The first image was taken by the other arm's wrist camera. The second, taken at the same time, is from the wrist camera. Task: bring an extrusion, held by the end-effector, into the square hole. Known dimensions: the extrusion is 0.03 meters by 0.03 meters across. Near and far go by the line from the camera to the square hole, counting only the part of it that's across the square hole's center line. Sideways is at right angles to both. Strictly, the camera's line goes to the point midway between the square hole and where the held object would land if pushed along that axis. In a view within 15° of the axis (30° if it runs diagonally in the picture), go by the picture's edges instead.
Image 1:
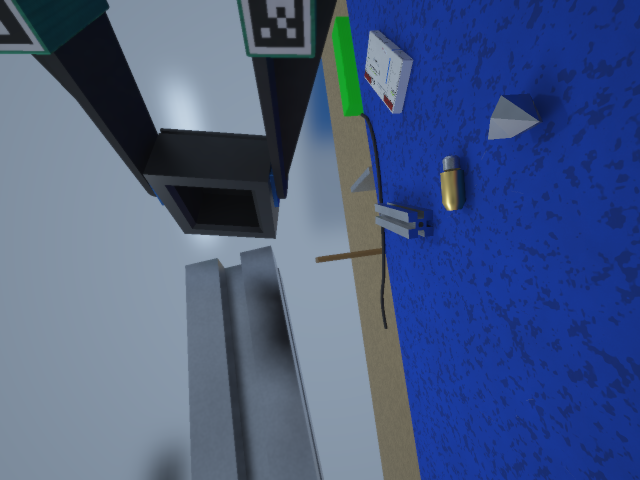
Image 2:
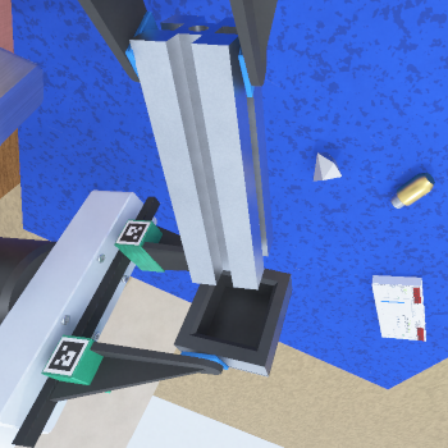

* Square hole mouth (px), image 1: [220, 211]
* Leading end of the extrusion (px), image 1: [239, 272]
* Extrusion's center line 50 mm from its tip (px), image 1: [258, 415]
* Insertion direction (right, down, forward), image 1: [0.03, -0.89, 0.46]
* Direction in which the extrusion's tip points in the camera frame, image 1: [-0.25, -0.83, 0.49]
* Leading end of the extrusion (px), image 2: [235, 259]
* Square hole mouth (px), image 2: [236, 307]
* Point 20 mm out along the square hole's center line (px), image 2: [229, 292]
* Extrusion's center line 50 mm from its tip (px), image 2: [222, 176]
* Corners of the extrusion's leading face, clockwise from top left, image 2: [216, 233], [273, 239], [257, 289], [192, 282]
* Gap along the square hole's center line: 0.0281 m
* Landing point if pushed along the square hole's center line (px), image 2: [243, 282]
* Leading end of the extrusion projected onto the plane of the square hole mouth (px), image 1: [249, 212]
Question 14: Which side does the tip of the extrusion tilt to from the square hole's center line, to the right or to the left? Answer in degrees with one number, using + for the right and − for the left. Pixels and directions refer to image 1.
-14.0
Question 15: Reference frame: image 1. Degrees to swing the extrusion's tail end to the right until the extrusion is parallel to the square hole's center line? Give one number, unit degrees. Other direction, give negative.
-14.0
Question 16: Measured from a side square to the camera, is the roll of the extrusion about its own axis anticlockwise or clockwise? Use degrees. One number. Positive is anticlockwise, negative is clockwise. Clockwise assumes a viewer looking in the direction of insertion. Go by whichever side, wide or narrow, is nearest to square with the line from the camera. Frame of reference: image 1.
+11.3
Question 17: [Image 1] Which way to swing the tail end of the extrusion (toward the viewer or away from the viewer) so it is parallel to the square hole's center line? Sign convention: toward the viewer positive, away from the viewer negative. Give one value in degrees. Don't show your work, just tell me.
-8.4
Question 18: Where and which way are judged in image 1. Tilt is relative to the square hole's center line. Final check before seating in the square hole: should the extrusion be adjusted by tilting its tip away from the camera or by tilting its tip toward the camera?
It should be adjusted by tilting its tip 8.4° toward the camera.
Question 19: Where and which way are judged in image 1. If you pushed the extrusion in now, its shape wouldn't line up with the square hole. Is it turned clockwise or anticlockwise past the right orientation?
It's turned anticlockwise past it.
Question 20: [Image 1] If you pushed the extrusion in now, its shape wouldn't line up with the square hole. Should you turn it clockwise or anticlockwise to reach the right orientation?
Turn it clockwise.
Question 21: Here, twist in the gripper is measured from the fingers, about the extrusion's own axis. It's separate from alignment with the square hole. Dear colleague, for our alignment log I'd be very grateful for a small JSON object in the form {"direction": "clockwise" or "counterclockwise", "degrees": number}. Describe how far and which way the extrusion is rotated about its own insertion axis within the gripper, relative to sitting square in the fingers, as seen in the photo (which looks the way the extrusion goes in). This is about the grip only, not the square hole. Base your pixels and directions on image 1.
{"direction": "clockwise", "degrees": 5.3}
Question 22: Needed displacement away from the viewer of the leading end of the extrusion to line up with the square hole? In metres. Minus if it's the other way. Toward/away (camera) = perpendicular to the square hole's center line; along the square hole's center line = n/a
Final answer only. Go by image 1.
+0.0044
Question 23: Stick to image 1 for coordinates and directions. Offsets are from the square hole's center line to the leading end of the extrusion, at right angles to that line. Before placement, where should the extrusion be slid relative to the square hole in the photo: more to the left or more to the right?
It should be slid more to the left.
